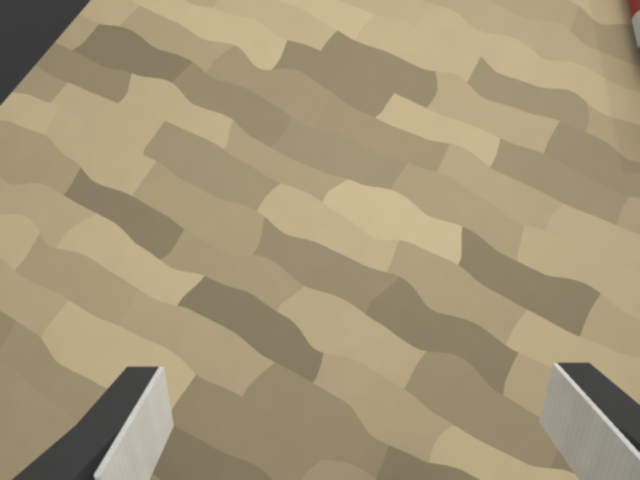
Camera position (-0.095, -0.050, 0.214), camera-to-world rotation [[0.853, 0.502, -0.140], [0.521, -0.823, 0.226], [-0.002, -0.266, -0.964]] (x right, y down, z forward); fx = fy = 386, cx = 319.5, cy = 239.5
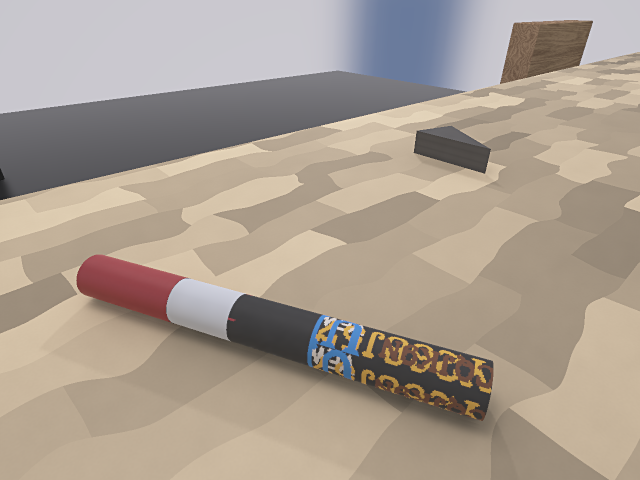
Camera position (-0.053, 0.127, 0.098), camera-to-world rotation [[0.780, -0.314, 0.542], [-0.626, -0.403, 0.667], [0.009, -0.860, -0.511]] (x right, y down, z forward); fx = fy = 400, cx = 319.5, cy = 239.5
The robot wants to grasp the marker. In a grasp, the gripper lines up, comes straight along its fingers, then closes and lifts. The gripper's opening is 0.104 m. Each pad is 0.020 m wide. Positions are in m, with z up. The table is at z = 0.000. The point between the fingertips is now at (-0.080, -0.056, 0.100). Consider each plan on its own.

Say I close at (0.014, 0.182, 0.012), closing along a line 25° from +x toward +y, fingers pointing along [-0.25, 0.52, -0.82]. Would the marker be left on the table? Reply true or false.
false

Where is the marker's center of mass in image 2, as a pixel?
(257, 322)

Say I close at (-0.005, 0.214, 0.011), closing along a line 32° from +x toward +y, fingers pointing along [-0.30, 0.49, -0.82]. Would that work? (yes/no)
yes

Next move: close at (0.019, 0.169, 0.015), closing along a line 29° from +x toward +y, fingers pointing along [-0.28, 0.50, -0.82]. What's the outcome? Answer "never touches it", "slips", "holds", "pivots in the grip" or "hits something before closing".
holds

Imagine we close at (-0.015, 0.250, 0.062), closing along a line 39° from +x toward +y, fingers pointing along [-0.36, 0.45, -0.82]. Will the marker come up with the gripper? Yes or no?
No

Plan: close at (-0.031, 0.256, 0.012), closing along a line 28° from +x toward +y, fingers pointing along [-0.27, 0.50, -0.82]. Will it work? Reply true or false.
true

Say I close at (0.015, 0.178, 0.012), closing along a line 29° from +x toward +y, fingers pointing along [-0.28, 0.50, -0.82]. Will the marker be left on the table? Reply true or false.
false
